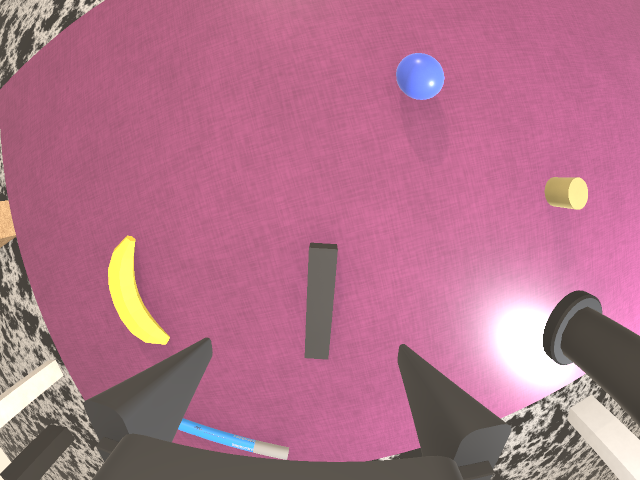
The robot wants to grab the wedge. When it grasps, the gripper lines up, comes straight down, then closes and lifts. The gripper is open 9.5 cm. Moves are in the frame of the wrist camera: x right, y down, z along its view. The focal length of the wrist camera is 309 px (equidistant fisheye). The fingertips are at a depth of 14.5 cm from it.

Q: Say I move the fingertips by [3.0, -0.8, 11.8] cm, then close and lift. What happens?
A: It's held firmly, and lifts cleanly.

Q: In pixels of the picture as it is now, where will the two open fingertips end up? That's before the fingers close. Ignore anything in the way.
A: [290, 293] and [398, 294]

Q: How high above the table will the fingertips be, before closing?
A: 0.6 cm

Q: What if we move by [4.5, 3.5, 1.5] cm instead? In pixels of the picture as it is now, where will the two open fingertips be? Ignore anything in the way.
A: [301, 397] and [458, 391]

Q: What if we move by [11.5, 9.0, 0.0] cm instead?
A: [415, 474] and [537, 447]

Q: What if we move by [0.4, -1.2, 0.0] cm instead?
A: [218, 325] and [407, 330]
